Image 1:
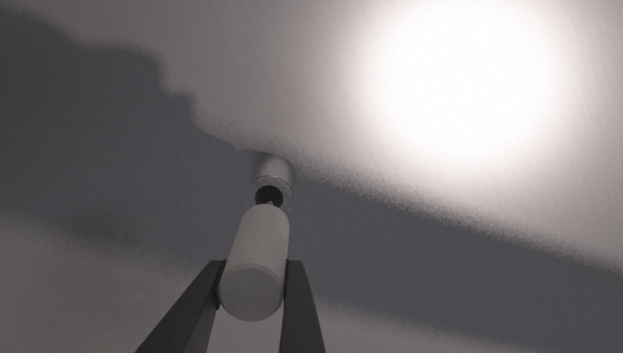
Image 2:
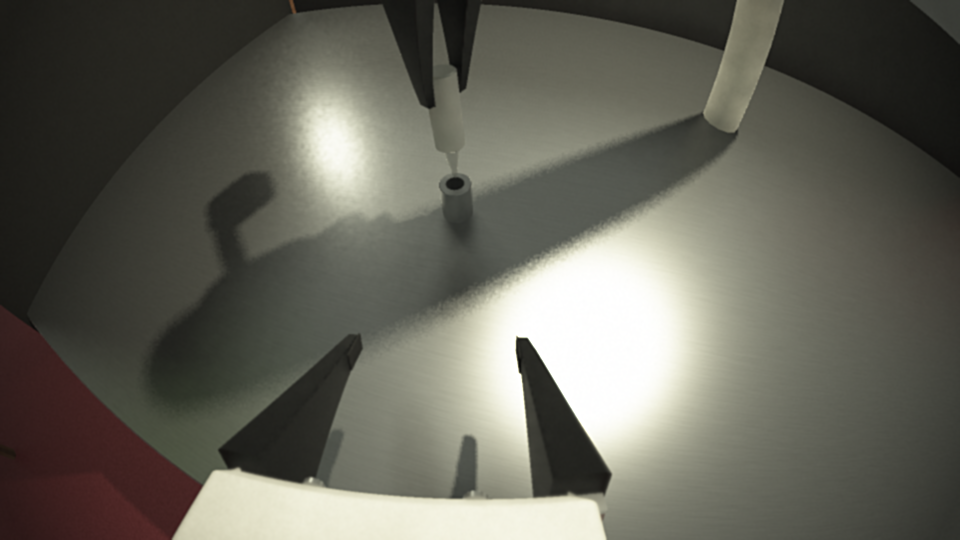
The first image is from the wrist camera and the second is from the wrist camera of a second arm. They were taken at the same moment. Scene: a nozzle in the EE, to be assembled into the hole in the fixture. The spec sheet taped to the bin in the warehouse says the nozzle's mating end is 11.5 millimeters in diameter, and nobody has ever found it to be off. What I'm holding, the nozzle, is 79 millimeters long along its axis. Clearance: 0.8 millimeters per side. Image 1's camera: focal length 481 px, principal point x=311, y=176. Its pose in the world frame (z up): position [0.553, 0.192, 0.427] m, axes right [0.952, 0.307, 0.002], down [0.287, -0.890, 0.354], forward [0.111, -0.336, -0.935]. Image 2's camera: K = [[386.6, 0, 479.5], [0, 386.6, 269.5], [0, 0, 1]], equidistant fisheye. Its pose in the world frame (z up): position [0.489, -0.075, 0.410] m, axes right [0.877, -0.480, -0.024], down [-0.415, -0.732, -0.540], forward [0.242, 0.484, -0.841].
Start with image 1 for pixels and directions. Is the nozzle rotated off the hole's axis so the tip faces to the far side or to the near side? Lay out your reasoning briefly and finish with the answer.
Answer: Tip at x=270, y=203
50 mm back along its center line: x=259, y=251
If it were straight, that would be at x=259, y=261
The difference has a component of 9.7 px to the near side
At about 2.5 px/mm, that's 9.7 / 2.5 = 3.9 mm
Its tail end leans asin(3.9 / 50) = 4° that way, so its tip points to the far side
Answer: Far side
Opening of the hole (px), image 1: x=269, y=198
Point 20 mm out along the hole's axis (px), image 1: x=265, y=217
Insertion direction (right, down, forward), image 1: [0.00, -0.35, 0.94]
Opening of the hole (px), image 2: x=455, y=183
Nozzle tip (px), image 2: x=455, y=176
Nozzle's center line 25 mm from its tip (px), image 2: x=450, y=147
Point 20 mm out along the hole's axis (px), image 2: x=452, y=161
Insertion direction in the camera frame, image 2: [0.02, 0.54, 0.84]
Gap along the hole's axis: 5.6 mm
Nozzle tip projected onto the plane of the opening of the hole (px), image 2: x=456, y=182
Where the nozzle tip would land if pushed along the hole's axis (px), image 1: x=271, y=198
